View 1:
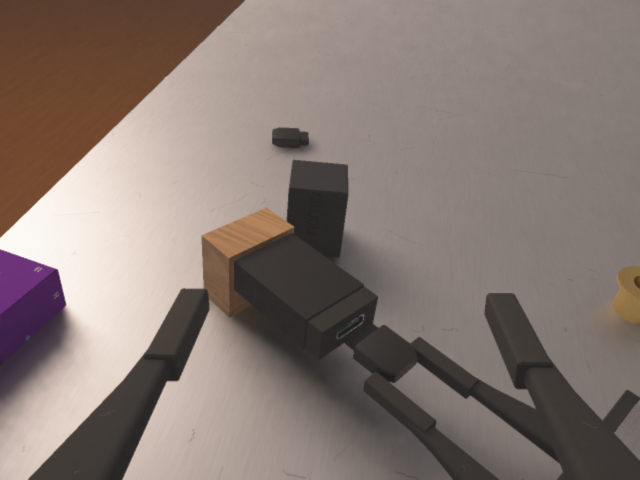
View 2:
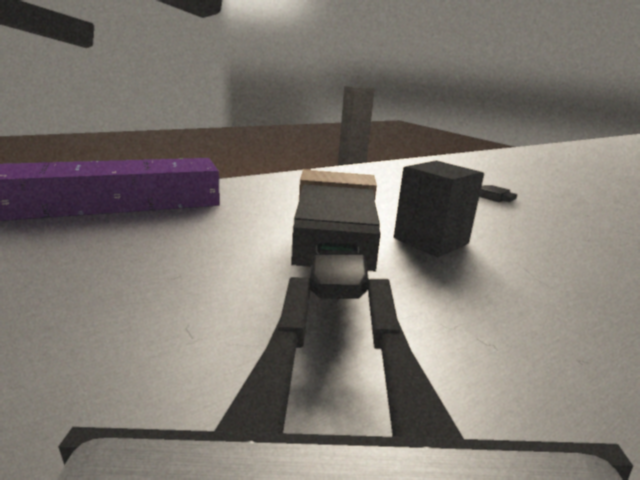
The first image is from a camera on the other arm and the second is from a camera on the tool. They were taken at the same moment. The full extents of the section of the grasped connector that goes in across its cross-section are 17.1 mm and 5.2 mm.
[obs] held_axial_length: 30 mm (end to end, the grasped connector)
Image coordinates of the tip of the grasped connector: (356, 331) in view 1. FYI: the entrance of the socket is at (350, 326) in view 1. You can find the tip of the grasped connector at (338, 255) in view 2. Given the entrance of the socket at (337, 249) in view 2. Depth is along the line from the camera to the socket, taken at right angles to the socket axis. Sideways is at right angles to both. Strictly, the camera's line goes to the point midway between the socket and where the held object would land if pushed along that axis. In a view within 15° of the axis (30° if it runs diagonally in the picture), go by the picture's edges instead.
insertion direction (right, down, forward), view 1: [-0.69, -0.48, 0.54]
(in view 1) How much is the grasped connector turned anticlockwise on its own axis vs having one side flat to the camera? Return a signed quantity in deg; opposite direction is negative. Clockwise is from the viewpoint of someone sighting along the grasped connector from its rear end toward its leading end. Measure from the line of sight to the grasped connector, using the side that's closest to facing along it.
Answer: -35
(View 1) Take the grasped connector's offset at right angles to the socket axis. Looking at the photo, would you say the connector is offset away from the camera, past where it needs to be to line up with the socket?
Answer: Yes
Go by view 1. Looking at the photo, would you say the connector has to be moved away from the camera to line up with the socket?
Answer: No
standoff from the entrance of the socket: 4 mm
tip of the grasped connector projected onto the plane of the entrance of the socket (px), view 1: (351, 327)
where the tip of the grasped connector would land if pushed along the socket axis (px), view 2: (338, 252)
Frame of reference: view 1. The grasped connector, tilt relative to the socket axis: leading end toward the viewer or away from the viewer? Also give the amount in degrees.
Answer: toward, 1°
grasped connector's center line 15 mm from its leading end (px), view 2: (339, 272)
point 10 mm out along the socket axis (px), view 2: (337, 259)
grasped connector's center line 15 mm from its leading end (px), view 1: (381, 350)
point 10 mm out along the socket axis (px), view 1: (366, 338)
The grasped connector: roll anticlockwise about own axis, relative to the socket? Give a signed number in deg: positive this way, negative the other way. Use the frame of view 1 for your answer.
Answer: 4
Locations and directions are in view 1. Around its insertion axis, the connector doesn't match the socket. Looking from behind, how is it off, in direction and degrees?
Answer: Counter-clockwise by 4°
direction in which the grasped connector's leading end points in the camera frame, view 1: [-0.70, -0.48, 0.53]
